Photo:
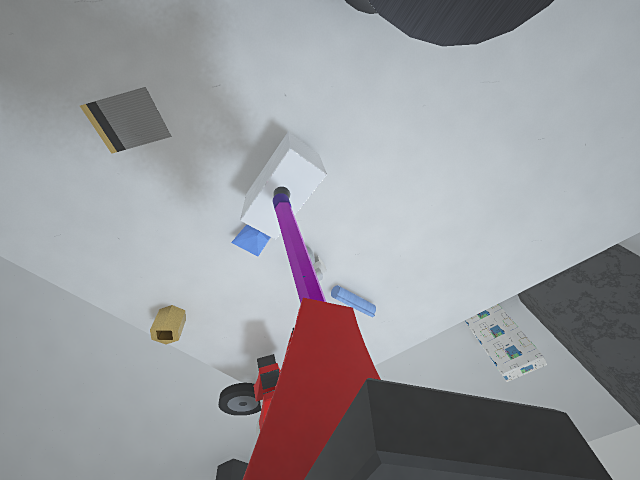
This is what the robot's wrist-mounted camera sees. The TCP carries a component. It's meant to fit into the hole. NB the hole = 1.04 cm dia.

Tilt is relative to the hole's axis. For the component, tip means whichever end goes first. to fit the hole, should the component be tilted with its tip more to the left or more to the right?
right

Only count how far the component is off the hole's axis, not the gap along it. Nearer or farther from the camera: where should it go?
nearer

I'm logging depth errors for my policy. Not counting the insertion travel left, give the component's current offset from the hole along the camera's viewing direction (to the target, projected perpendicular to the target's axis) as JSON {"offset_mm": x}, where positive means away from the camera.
{"offset_mm": 1.4}

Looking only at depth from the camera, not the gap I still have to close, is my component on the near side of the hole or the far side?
It's on the far side.
